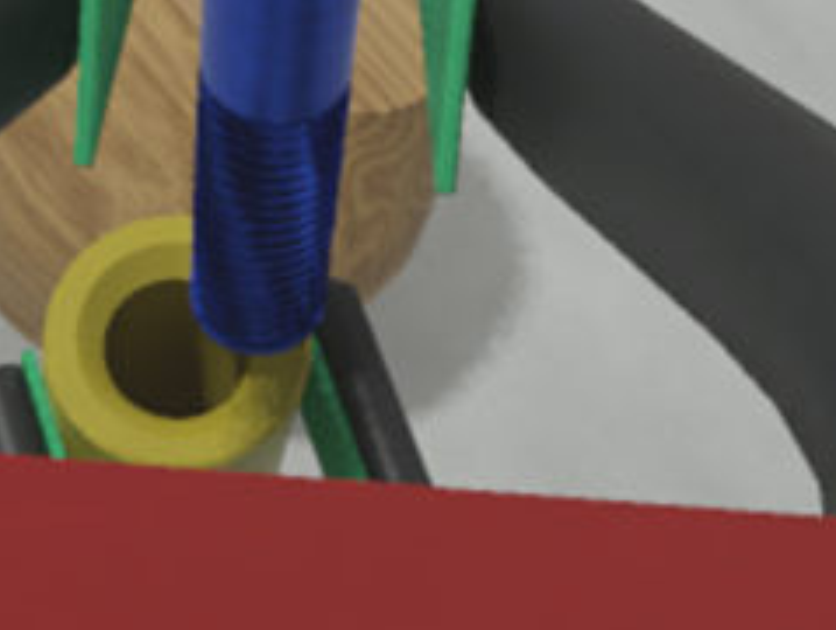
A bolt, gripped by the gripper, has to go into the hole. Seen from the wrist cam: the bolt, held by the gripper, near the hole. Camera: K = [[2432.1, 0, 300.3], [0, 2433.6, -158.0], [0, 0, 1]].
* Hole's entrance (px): (178, 337)
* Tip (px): (257, 298)
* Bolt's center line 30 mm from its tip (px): (276, 54)
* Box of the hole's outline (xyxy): [104, 268, 252, 409]
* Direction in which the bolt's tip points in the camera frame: [-0.05, 0.65, 0.76]
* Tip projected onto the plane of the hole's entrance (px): (255, 309)
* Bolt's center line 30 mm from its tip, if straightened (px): (299, 111)
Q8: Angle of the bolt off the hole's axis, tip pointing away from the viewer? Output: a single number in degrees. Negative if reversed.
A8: -7
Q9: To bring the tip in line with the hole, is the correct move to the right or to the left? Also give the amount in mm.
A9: Left, 5.0 mm
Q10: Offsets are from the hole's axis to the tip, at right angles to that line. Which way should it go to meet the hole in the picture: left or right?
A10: Left
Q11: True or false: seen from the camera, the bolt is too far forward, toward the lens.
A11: False
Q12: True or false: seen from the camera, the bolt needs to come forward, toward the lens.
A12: True
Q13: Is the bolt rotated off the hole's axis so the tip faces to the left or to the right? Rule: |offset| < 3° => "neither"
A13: Right
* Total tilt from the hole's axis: 8°
